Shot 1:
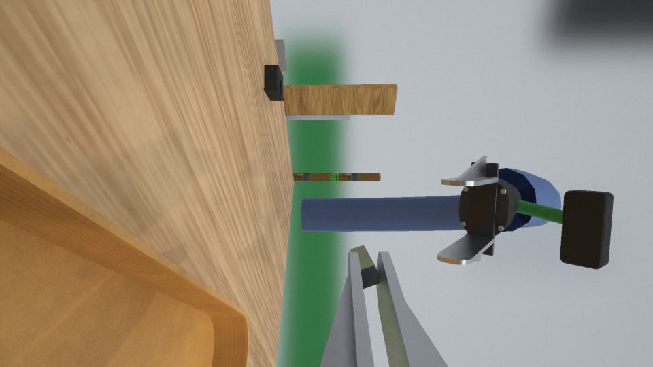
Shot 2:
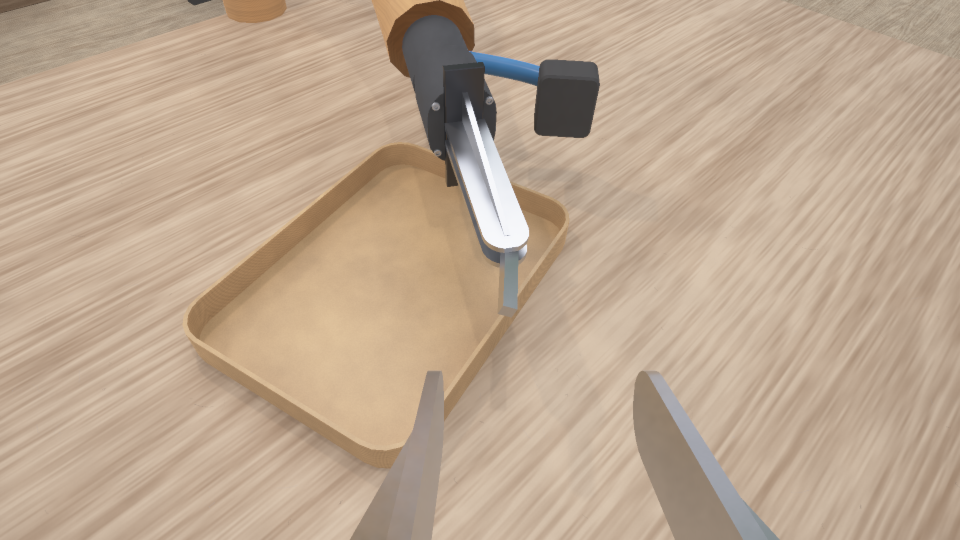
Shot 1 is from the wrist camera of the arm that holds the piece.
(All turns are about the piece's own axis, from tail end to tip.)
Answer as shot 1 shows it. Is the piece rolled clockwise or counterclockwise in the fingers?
counterclockwise
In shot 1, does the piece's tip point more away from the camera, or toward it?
away
